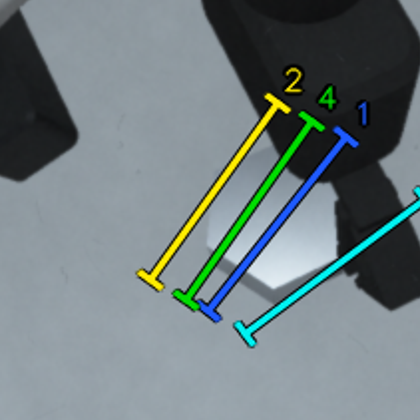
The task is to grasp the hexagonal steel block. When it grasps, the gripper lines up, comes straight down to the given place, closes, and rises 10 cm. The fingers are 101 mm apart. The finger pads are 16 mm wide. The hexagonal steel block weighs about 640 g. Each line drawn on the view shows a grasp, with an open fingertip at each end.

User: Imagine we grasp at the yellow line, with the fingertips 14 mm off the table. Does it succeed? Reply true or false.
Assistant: false
